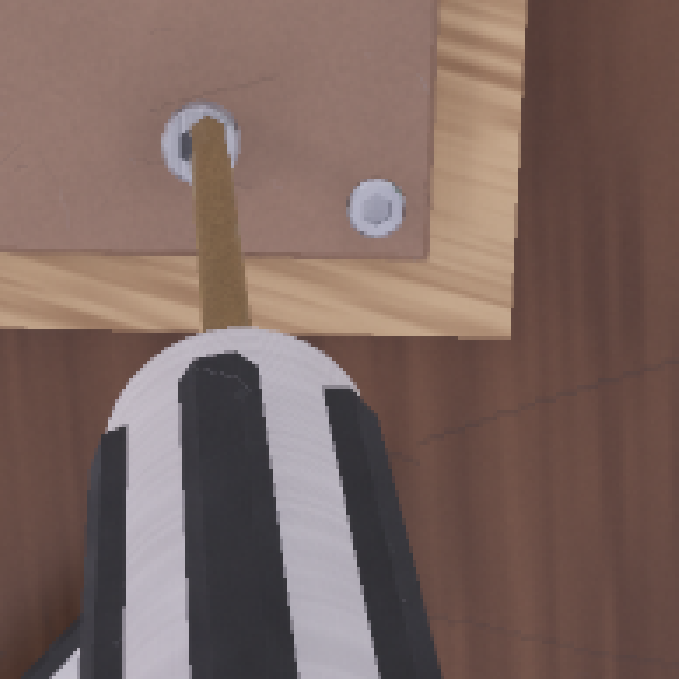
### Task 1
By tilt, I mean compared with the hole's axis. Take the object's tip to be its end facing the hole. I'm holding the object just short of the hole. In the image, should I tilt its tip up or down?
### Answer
Down
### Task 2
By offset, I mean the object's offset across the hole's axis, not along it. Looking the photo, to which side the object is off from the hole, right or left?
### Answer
Right
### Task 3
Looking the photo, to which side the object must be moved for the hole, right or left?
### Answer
Left
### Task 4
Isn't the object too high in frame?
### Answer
Yes
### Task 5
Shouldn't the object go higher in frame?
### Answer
No
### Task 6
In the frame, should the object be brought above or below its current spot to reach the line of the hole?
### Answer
Below
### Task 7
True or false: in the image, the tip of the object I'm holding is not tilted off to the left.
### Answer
False
